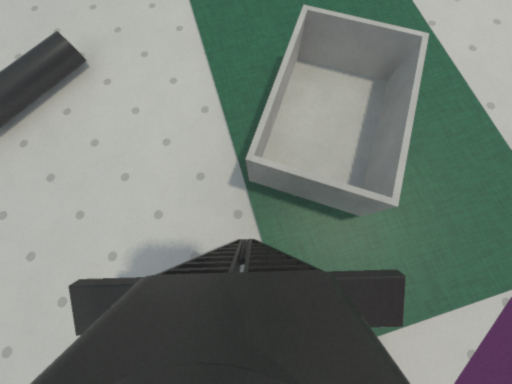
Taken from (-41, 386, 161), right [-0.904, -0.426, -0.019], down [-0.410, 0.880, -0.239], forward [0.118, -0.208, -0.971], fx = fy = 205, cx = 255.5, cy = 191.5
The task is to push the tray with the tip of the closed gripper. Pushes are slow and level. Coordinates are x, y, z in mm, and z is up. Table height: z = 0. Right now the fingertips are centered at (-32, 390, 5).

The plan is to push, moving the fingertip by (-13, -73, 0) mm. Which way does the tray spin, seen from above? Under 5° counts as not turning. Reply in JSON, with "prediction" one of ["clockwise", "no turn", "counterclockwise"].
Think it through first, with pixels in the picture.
The push goes from (246, 241) to (299, 165).
In the picture, it goes mostly up.
The center of mass is at (330, 117). Projected to the push's height, it's at (325, 124).
The push's line passes through the center of mass.
Pushing up, through the center of mass, slides it with almost no turn.
Answer: {"prediction": "no turn"}

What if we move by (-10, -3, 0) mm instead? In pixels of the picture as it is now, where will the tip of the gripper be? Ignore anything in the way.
(260, 243)
